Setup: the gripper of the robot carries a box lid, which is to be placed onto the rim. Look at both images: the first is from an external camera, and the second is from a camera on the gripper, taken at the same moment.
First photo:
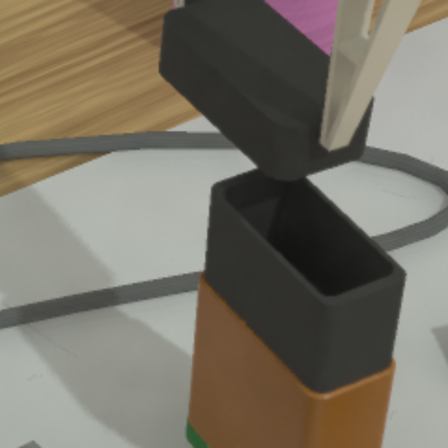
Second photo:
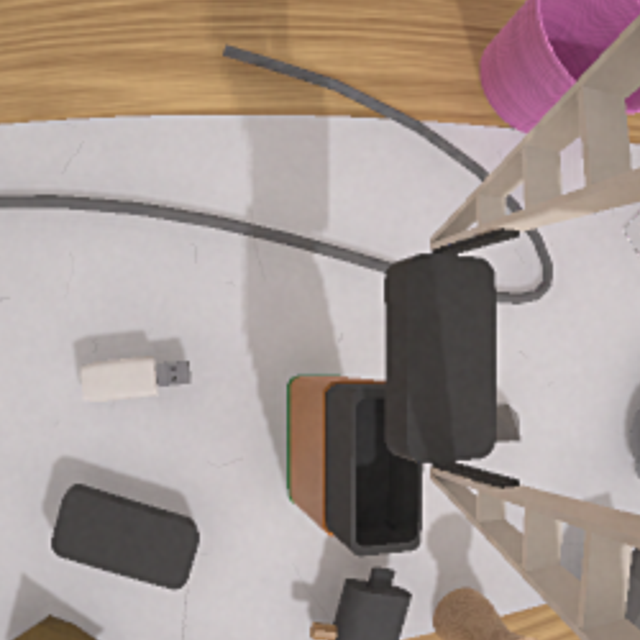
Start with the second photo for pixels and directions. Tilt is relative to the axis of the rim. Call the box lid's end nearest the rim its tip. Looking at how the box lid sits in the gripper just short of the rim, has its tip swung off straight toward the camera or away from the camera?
Its tip has swung 3° toward the camera.

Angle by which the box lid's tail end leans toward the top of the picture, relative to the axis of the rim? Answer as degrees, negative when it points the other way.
1

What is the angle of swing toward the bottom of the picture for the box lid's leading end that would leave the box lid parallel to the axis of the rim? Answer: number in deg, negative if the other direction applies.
-1

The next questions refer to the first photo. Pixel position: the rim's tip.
[306, 230]

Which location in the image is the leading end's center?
[259, 109]

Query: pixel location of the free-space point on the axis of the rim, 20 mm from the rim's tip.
[316, 153]

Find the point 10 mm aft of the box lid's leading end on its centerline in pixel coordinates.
[264, 70]

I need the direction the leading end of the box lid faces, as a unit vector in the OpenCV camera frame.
[-0.03, 0.73, 0.69]

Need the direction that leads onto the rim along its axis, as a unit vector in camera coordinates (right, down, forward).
[0.01, 0.71, 0.71]

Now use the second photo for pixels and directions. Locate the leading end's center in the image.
[428, 358]

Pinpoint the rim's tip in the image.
[387, 472]

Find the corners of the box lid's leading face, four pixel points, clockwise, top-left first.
[383, 259], [468, 264], [469, 451], [384, 457]

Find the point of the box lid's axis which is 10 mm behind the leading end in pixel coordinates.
[447, 358]

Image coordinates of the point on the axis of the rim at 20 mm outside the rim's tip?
[417, 486]

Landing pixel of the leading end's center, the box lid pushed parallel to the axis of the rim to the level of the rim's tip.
[415, 358]

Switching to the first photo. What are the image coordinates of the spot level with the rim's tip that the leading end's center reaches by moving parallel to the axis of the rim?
[255, 142]
